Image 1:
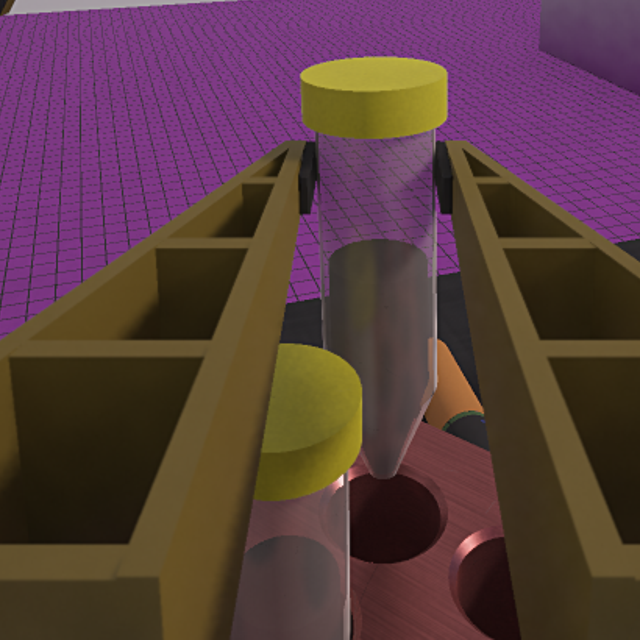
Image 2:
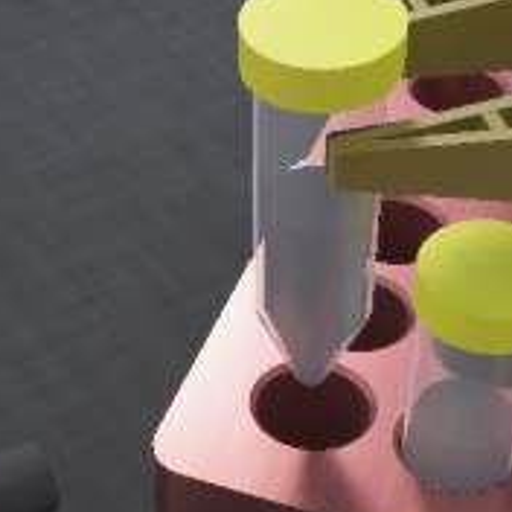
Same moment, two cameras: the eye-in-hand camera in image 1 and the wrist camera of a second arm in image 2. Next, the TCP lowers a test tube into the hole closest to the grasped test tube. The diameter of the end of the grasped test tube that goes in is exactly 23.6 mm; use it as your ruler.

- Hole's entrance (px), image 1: [383, 509]
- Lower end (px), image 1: [383, 469]
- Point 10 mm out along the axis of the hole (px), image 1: [383, 469]
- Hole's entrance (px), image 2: [313, 403]
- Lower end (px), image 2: [310, 375]
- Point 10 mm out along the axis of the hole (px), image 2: [316, 370]
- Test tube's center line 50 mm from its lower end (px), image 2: [316, 192]
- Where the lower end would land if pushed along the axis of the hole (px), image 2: [307, 404]
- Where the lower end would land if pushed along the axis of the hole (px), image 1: [383, 504]
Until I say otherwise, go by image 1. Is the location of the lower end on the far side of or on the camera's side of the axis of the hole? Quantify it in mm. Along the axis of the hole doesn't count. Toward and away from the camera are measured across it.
Far side, 1 mm
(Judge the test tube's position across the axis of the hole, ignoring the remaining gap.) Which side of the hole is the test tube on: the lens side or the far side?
the far side
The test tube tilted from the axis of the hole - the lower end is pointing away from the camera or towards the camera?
Towards
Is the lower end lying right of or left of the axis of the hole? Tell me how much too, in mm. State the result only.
0 mm
